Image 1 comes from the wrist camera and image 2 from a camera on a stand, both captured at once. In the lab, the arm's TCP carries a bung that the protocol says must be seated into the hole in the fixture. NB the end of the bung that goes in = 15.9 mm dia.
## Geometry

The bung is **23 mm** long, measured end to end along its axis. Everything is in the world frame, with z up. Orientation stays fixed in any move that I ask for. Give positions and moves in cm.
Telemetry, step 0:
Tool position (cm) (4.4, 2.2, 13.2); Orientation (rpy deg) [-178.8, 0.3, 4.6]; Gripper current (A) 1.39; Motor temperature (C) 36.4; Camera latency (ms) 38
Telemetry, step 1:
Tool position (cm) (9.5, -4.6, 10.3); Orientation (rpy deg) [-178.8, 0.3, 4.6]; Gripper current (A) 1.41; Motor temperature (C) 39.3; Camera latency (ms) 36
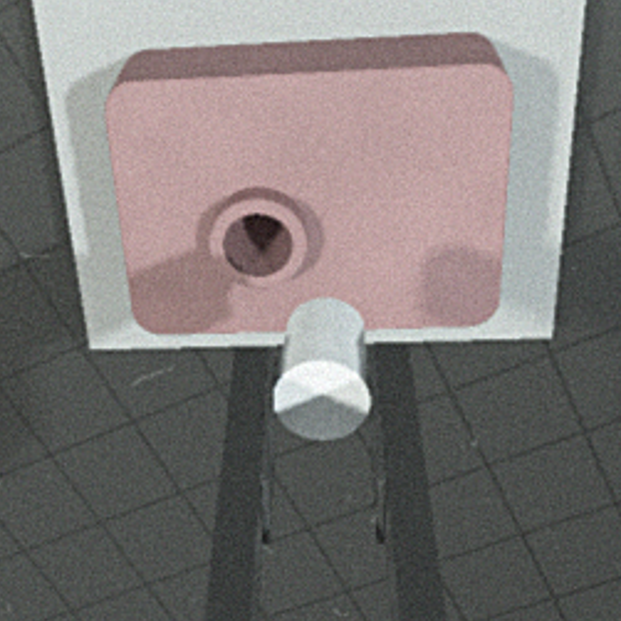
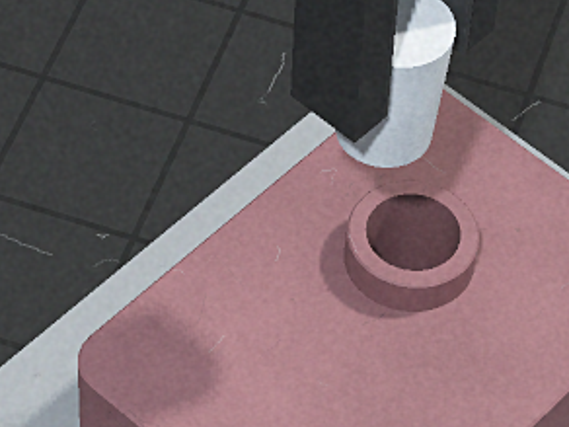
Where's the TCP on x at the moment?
9.5 cm
